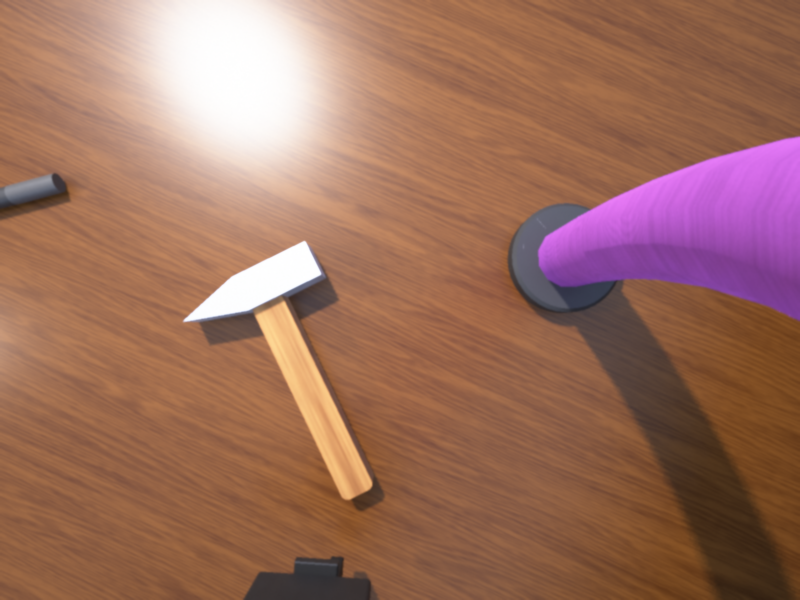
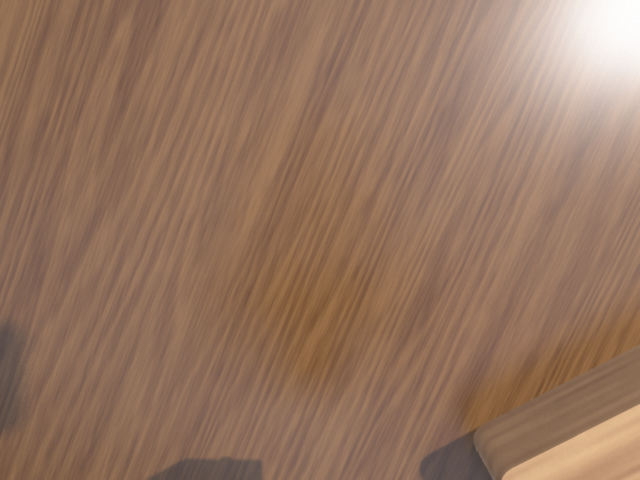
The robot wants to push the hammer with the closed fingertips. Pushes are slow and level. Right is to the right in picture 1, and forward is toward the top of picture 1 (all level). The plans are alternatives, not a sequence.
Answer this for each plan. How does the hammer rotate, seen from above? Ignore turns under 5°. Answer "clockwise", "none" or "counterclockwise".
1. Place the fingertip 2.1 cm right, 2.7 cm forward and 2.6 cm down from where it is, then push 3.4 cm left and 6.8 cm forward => none
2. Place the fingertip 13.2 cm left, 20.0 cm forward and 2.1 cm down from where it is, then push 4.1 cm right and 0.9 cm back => counterclockwise
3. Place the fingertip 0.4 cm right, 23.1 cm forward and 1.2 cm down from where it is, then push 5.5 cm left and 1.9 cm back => none
